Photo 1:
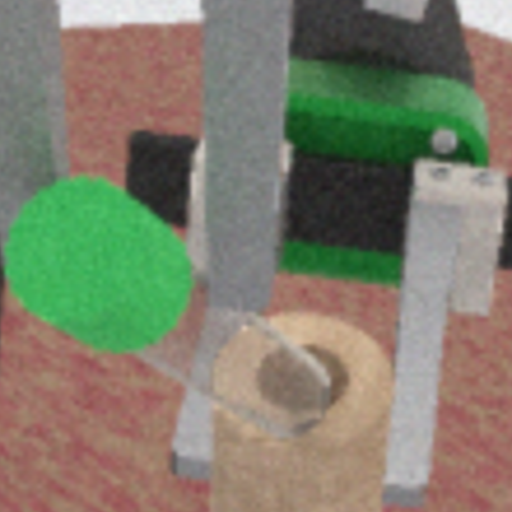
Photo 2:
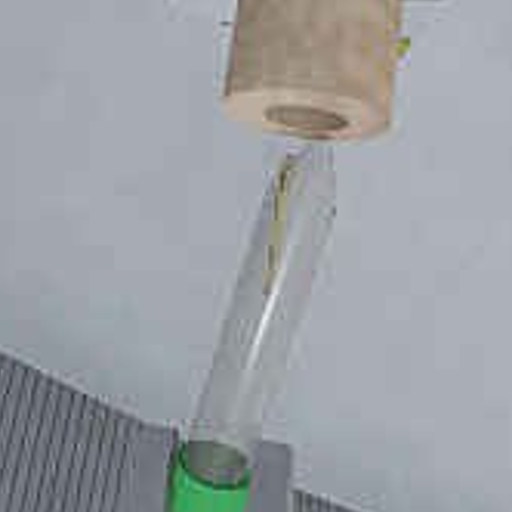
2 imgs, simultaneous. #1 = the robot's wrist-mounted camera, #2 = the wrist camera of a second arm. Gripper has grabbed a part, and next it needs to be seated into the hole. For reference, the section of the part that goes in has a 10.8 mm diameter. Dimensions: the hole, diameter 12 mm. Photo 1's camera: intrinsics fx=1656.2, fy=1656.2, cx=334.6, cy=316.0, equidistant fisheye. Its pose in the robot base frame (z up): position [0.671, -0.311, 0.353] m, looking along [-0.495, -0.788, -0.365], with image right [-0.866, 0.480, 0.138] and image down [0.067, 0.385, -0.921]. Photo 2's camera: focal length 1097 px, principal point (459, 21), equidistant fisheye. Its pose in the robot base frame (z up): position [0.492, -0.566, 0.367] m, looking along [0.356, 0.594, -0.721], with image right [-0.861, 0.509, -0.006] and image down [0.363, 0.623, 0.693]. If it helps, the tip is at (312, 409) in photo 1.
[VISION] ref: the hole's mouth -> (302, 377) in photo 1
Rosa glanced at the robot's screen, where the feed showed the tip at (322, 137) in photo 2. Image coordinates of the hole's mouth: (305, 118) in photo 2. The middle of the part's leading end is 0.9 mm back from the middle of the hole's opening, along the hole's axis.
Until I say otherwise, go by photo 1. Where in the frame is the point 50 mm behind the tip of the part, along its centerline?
(163, 310)

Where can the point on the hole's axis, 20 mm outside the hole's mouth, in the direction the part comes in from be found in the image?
(307, 266)

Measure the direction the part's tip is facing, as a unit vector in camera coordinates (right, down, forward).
[0.28, 0.25, 0.93]

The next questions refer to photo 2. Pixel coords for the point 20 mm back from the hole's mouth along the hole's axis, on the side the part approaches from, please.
(289, 260)

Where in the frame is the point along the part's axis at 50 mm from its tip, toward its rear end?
(230, 419)

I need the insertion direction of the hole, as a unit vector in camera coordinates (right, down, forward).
[0.08, -0.93, 0.37]

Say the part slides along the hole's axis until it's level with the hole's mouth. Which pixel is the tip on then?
(323, 131)

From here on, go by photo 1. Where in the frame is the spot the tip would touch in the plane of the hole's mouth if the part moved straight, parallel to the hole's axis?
(311, 414)

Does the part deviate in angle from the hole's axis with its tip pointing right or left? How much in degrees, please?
Right, 18°

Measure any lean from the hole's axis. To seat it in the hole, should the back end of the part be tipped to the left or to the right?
right

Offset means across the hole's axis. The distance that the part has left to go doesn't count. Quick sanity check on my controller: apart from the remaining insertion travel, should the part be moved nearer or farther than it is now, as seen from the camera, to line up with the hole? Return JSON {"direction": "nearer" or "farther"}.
{"direction": "farther"}

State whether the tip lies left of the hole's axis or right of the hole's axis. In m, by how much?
Right, 0.001 m

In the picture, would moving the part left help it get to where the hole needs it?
Yes

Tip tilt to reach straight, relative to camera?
30° toward the camera.

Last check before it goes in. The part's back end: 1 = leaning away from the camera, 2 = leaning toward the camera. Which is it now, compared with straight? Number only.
2

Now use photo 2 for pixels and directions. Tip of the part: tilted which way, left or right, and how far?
11° to the right

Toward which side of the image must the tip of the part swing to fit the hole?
Left
